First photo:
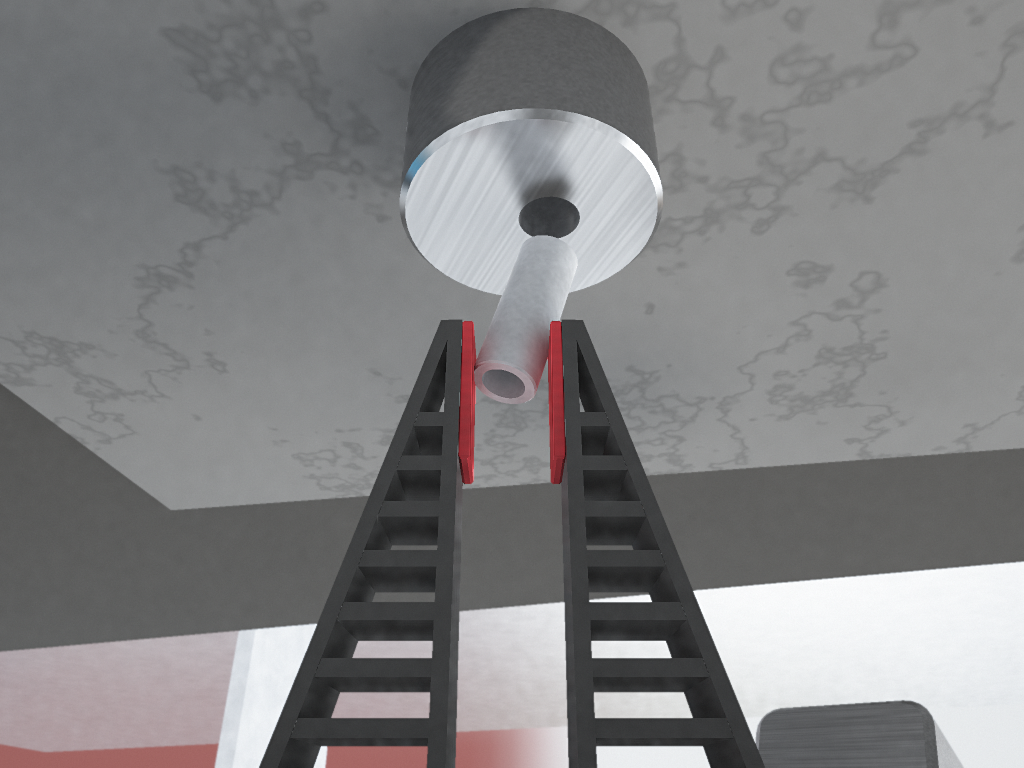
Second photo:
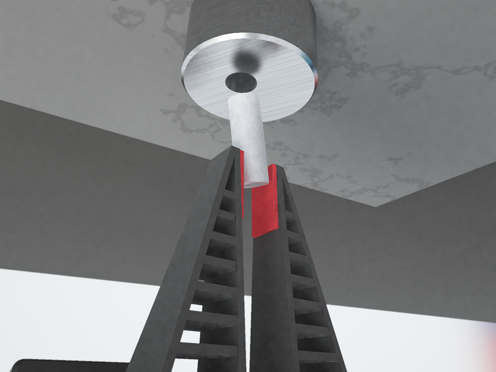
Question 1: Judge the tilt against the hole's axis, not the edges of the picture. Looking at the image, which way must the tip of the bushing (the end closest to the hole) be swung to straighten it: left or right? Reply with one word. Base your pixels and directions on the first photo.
left
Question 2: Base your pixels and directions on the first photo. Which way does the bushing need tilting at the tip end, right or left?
Left
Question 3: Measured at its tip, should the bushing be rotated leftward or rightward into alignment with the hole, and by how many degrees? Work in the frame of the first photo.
Leftward, 15°
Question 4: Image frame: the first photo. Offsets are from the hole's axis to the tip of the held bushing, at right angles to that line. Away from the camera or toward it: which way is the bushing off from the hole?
away
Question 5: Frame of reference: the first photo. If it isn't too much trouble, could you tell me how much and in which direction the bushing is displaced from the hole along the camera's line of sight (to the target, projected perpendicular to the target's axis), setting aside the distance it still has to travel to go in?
1.5 mm away from the camera
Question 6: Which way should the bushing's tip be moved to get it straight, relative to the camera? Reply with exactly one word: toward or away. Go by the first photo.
toward
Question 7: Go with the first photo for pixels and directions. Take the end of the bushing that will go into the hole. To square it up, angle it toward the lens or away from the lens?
Toward the lens
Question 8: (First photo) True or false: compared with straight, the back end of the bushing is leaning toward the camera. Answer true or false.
true
